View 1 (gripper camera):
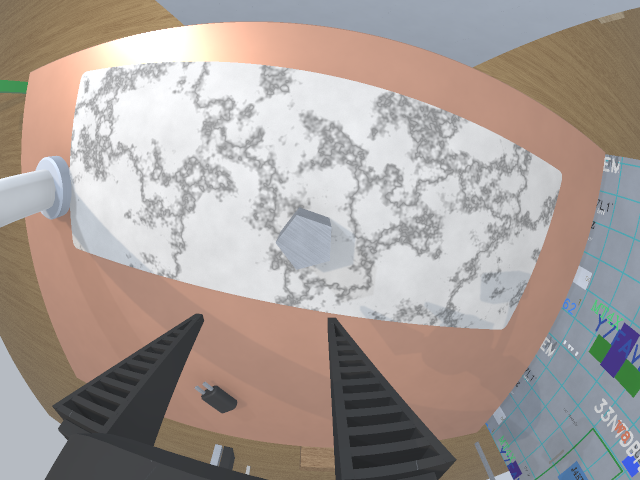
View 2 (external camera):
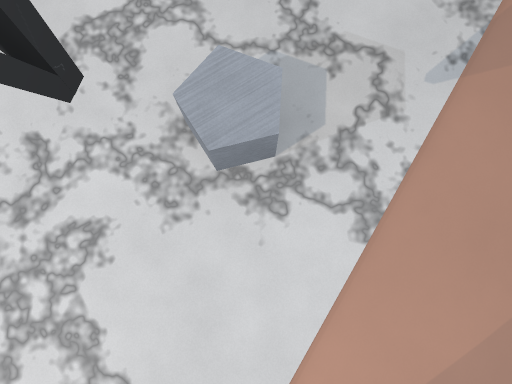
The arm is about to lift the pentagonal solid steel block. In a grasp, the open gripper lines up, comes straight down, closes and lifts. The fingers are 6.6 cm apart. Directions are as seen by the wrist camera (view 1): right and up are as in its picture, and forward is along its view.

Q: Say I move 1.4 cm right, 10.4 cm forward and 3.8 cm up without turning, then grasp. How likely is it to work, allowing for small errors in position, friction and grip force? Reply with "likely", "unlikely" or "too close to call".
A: too close to call

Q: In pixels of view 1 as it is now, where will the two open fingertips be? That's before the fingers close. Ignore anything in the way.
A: (266, 243) and (340, 243)

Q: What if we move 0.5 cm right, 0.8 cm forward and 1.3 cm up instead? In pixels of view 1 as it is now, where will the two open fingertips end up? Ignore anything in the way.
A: (216, 291) and (336, 292)

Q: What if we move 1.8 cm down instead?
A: (206, 347) and (327, 353)
